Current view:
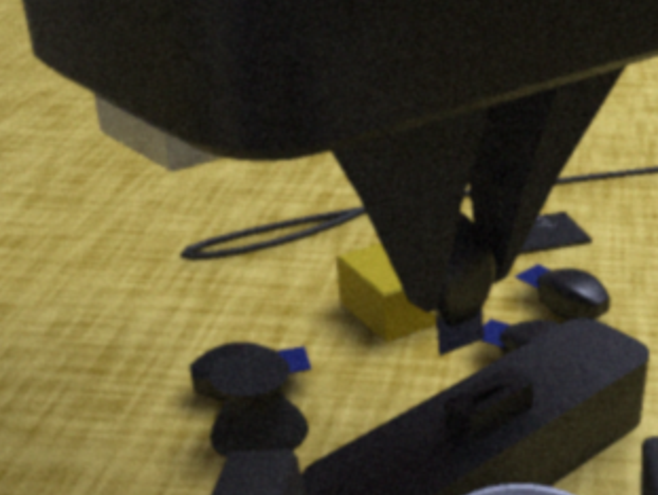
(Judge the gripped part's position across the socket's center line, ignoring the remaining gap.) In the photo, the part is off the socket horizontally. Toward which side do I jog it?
The right side

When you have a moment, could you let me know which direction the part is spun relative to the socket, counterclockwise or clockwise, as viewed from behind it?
Clockwise

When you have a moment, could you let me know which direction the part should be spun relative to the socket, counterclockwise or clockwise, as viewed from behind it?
Counterclockwise

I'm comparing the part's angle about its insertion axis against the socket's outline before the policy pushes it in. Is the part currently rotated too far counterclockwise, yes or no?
No.

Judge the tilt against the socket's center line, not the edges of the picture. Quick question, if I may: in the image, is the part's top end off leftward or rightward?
It is off 3° leftward.
